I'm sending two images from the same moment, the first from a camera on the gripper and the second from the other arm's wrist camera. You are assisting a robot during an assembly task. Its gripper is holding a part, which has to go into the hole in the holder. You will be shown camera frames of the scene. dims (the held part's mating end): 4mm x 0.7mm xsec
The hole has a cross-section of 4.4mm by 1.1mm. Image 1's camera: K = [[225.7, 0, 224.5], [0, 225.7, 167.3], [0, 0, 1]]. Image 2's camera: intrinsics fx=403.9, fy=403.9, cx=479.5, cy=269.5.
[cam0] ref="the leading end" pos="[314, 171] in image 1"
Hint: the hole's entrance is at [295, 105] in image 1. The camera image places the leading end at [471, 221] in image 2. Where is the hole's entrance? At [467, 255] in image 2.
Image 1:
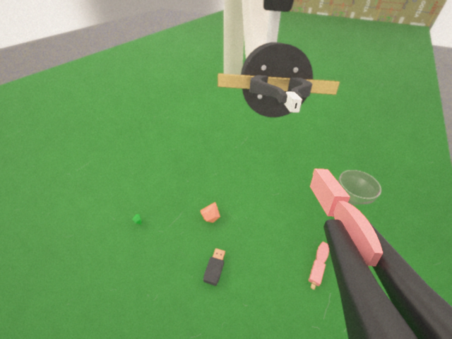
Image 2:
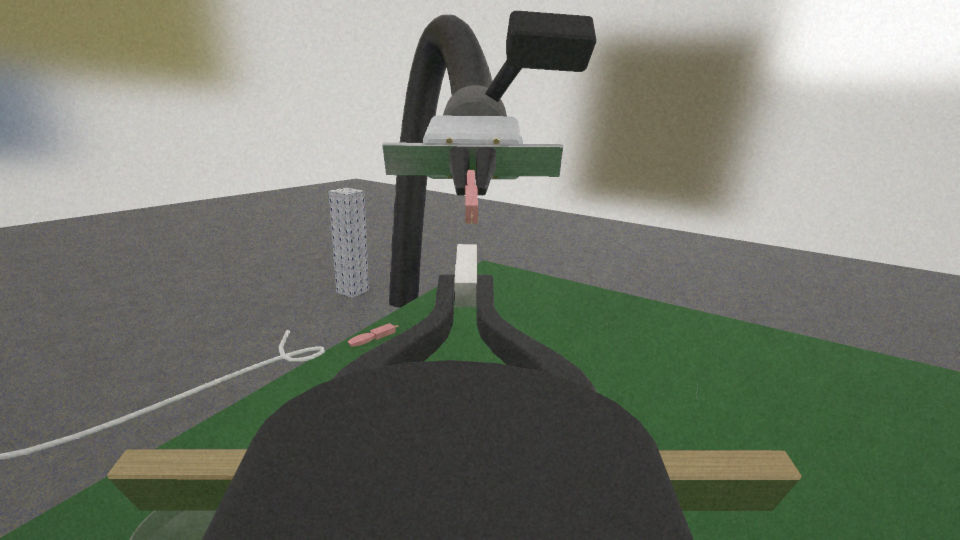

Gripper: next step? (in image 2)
Tilt the part's tail end 2° away from the camera, pivoting on its leading end. Move the part 1.5 mm left and 19.9 mm towards the camera. Then guide it straight in.
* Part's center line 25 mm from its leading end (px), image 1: [332, 197]
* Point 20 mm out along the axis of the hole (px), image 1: [302, 113]
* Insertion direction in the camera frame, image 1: [0.03, -0.51, 0.86]
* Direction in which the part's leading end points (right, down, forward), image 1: [0.00, -0.48, 0.88]
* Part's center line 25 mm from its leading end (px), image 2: [471, 199]
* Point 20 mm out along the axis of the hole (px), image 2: [468, 229]
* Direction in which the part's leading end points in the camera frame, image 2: [0.03, 0.60, -0.80]
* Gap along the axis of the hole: 64.7 mm
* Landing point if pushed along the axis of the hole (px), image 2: [469, 297]
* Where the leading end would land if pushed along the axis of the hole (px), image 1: [289, 129]
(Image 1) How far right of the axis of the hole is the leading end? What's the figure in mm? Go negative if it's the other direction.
-1.9
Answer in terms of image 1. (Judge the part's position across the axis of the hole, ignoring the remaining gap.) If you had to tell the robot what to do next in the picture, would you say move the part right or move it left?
I'd say move it right.
